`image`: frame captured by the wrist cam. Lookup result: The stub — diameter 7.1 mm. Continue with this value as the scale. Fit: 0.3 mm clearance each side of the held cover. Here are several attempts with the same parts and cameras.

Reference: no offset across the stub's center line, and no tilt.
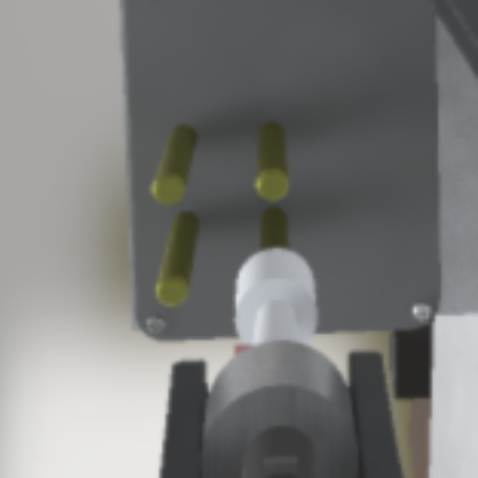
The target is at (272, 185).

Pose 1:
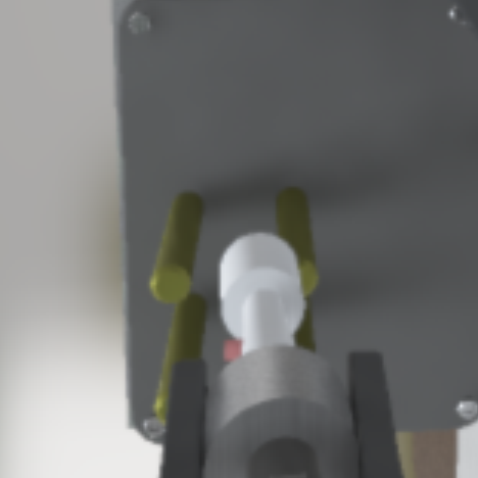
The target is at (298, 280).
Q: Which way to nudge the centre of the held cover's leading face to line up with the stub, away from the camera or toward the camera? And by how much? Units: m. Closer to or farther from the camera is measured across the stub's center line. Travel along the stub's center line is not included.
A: Away, 0.0070 m

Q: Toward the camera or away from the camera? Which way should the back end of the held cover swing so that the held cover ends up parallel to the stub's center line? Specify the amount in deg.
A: Toward, 4°

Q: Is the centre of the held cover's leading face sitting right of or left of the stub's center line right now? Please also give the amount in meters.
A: Left, 0.0067 m

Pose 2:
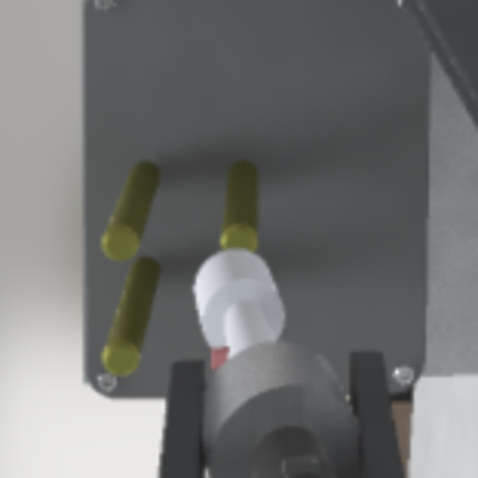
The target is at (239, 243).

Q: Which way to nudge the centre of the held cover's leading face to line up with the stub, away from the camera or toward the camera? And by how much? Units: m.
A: Away, 0.0030 m

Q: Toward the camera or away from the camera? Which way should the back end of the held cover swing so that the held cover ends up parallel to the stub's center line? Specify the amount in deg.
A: Away, 1°

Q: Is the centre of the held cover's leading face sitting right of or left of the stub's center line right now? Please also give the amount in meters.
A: Left, 0.0006 m

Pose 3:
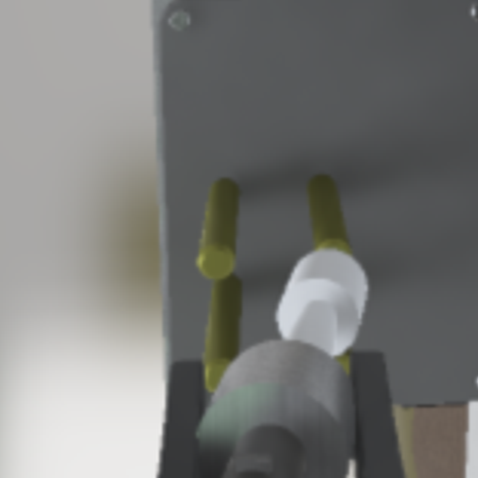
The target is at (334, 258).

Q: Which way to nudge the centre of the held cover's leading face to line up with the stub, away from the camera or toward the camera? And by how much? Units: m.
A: Away, 0.0061 m

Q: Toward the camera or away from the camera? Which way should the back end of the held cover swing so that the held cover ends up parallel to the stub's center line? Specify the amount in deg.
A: Away, 2°

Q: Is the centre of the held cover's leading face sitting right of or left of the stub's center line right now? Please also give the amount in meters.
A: Left, 0.0017 m

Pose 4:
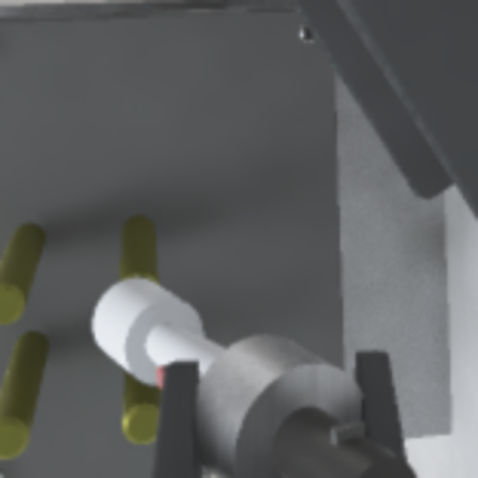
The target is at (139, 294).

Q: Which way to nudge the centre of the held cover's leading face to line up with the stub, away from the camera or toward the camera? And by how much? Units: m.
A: 0.0000 m

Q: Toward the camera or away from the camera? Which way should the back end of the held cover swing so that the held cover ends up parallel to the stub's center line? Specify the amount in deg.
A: 0°

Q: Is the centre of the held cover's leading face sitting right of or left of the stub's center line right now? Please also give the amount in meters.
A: Left, 0.0014 m

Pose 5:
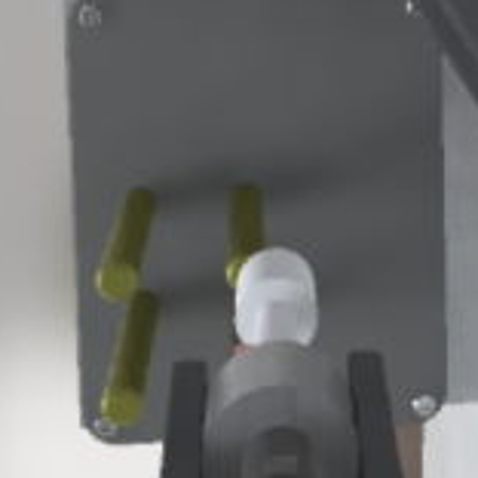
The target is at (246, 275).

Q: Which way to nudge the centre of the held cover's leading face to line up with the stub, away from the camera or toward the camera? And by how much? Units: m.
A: Away, 0.0018 m

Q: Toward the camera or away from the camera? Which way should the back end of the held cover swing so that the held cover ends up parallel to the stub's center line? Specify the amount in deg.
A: 0°

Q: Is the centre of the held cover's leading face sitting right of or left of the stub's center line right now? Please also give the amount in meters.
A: Right, 0.0048 m
